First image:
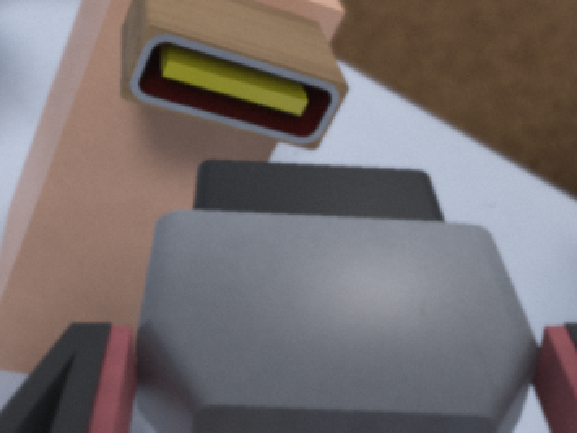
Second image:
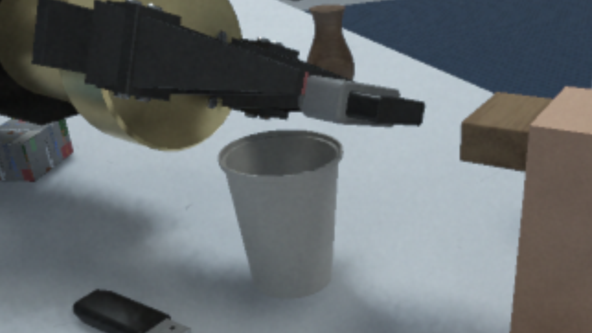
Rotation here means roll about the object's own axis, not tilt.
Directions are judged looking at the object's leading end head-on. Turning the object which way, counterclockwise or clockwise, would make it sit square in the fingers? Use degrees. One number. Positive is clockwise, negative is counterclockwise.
+3
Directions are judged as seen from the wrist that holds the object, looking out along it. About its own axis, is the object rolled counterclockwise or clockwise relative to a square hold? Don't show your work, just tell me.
Clockwise
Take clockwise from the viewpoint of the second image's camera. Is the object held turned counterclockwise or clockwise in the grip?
Counterclockwise
